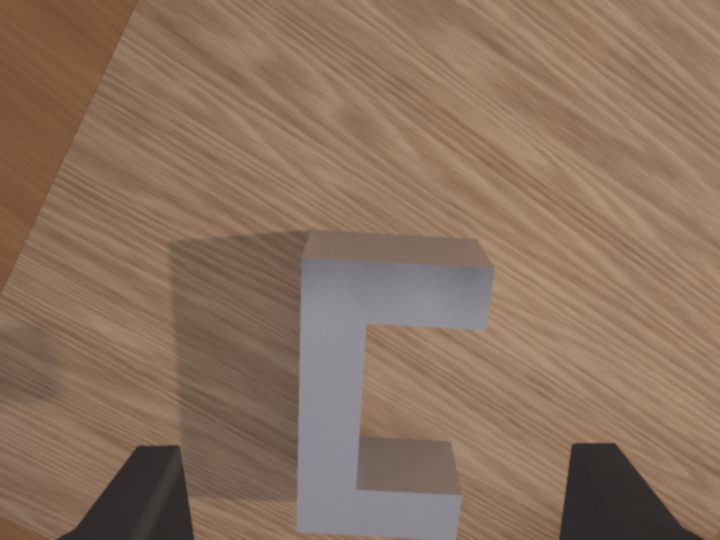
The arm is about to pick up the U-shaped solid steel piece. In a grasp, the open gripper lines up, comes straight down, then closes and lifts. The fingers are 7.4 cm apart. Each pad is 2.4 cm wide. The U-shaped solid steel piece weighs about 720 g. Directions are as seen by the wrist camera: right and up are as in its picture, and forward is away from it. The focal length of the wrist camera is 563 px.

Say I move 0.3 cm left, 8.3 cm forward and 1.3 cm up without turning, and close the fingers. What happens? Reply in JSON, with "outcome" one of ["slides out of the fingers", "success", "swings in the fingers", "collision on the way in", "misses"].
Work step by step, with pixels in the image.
Open fingertips: (251, 362) and (466, 360)
Their height above the table: 0.7 cm
Way in: clear.
The fingers overlap it by 2.2 cm from their tips.
Width at the pads: 1.9 cm
Once gripped, the pads press on it head-on.
Weight: about 720 g
Center of mass: (366, 387), 1.2 cm horizontally from the middle of where it's gripped
The pads can hold that.
Answer: {"outcome": "success"}
